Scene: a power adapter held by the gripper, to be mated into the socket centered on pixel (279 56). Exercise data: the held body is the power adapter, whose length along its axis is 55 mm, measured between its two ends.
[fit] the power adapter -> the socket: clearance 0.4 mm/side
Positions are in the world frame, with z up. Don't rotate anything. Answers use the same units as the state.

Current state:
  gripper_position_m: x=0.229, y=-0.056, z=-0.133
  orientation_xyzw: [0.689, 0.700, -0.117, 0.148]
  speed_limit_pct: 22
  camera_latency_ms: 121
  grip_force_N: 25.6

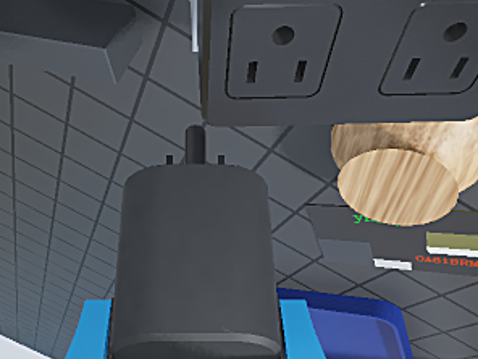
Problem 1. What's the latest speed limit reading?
22%
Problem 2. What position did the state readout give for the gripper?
x=0.229, y=-0.056, z=-0.133
